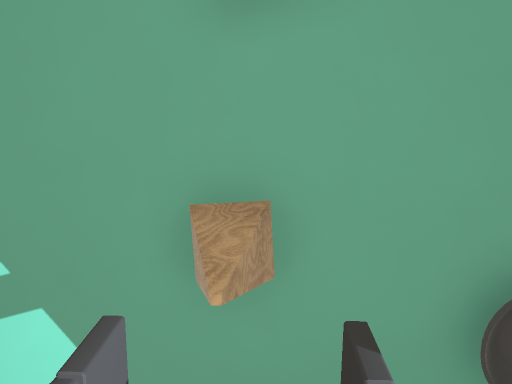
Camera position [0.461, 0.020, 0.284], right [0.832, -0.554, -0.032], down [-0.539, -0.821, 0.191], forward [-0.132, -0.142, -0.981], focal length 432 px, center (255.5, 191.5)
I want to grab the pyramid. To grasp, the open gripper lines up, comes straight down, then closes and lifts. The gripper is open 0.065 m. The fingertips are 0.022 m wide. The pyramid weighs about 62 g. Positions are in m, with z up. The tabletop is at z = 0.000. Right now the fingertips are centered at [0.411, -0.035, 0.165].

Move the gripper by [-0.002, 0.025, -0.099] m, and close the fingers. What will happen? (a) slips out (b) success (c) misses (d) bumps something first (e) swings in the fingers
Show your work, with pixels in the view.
Open fingertips: [157, 213] and [281, 215]
Their height above the table: 0.067 m
Way in: clear.
Between the pads: nothing. They close 0.015 m to the side of it.
Answer: c

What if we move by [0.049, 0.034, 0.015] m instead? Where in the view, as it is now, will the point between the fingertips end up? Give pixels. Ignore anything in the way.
[317, 183]

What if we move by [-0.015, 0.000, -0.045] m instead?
[212, 312]
